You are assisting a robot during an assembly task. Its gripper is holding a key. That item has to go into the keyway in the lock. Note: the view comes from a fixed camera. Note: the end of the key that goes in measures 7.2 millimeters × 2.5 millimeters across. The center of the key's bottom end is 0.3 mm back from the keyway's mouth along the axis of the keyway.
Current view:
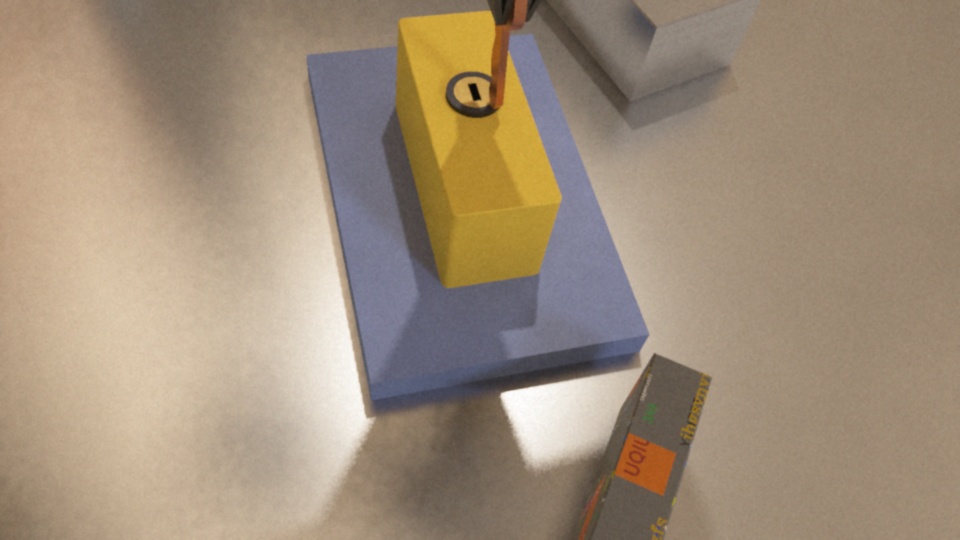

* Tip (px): (495, 106)
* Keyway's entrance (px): (474, 92)
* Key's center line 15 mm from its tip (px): (498, 65)
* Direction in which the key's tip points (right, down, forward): [-0.06, 0.66, 0.74]
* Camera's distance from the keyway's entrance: 27.7 cm
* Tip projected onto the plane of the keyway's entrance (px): (494, 107)
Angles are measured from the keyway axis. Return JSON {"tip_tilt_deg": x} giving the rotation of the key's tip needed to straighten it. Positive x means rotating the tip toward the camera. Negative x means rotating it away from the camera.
{"tip_tilt_deg": -9}
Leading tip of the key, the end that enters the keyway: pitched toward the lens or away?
Toward the lens
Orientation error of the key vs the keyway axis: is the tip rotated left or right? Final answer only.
Right
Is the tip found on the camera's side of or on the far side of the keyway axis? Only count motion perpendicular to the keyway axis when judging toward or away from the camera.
Camera's side
